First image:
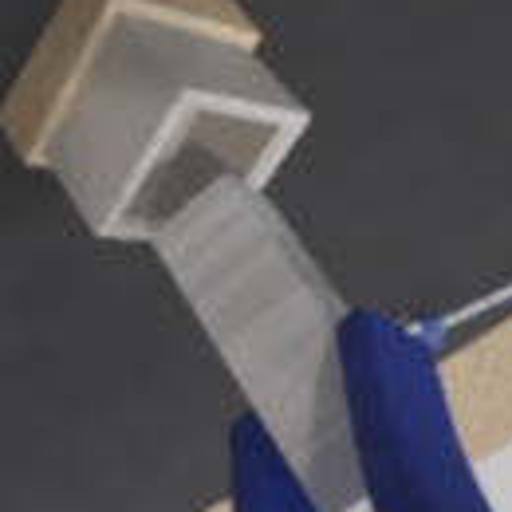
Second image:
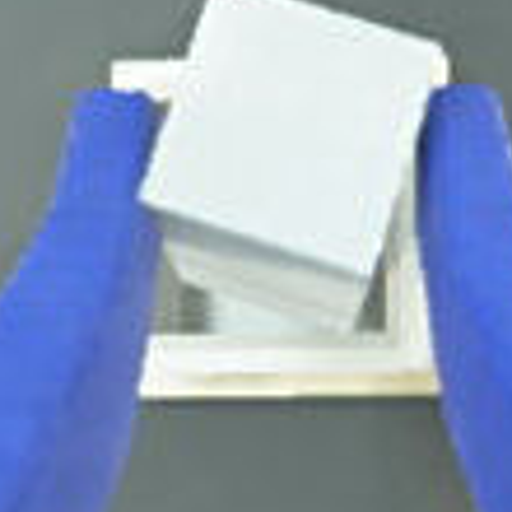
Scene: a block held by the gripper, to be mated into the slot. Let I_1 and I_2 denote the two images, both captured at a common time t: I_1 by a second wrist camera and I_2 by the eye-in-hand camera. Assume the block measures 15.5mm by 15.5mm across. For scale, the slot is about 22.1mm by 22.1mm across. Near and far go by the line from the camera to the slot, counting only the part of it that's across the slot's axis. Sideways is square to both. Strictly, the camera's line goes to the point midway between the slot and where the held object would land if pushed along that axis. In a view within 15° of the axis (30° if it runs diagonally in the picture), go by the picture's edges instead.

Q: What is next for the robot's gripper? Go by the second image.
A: Swing the block's back end 6° left and 4° toward the bottom of the picture, pivoting on its tip. Roll it 19° counterclockwise, as seen from its back end. Shift the block 3 mm left. Then slide it straight in.
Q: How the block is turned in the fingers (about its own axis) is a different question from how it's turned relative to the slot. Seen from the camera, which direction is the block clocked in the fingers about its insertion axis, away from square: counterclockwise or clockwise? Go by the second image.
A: clockwise
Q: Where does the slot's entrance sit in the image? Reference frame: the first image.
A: (206, 176)
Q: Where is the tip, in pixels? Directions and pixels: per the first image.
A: (209, 216)
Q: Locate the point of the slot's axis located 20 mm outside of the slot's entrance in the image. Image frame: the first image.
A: (273, 261)
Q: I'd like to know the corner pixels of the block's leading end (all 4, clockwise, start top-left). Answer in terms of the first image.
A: (149, 237), (224, 172), (266, 197), (196, 255)
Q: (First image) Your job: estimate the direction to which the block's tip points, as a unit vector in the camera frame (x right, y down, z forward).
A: [-0.47, -0.75, 0.46]
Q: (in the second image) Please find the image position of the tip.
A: (292, 223)
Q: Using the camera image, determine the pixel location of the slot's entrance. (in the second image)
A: (264, 212)
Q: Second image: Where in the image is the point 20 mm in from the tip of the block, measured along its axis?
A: (292, 190)
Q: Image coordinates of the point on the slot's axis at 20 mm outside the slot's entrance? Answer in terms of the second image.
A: (235, 196)
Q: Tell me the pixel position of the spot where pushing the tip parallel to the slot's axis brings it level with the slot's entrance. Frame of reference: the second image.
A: (299, 227)
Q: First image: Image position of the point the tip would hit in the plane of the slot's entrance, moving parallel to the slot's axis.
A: (190, 190)
